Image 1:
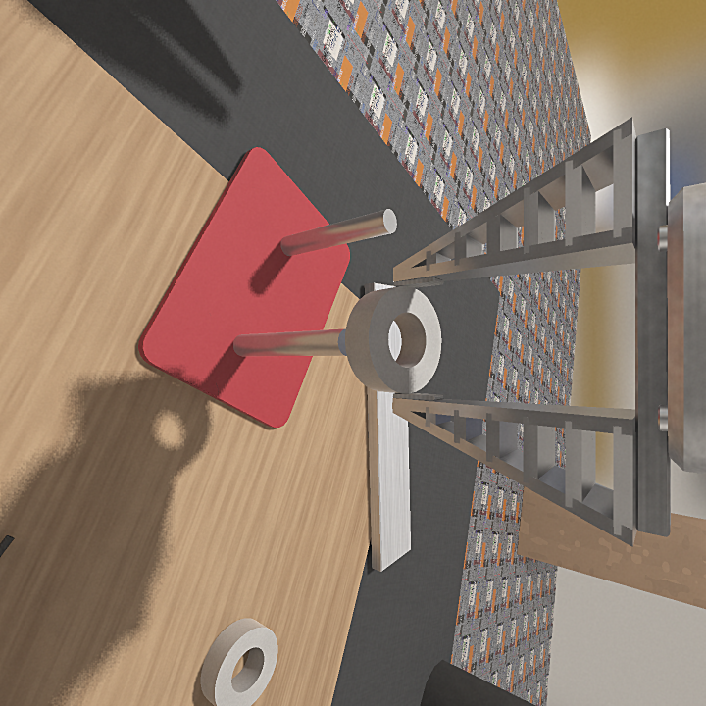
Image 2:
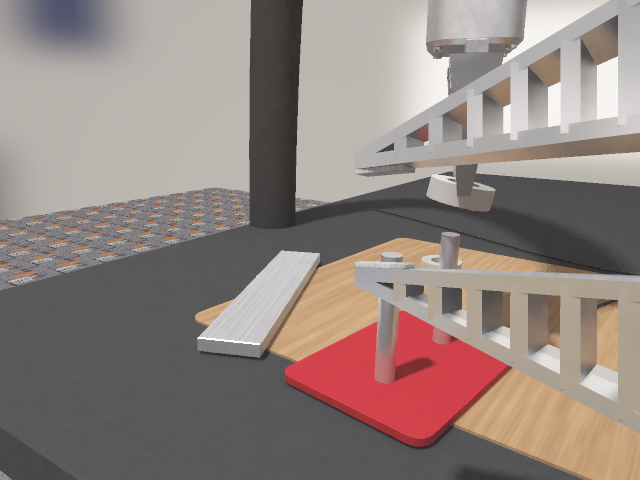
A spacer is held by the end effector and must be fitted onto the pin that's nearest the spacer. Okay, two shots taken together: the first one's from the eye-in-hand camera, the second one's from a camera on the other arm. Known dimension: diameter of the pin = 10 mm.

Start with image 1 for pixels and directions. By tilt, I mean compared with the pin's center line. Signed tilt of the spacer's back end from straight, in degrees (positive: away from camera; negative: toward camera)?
-10°

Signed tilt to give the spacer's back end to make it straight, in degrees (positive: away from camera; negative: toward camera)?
+10°

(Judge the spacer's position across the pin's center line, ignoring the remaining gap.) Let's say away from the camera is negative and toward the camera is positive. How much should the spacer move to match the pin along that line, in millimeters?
-2.0 mm

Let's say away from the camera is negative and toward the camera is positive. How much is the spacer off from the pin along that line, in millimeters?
+2.0 mm

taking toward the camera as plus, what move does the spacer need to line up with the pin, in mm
-2.0 mm
